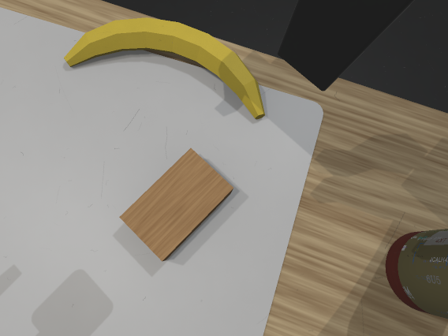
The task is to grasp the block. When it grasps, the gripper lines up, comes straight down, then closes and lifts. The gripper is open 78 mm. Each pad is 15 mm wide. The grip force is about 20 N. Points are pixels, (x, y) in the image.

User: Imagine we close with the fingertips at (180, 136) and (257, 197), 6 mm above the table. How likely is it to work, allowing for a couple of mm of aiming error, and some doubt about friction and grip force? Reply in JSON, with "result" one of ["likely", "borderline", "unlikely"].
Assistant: {"result": "unlikely"}
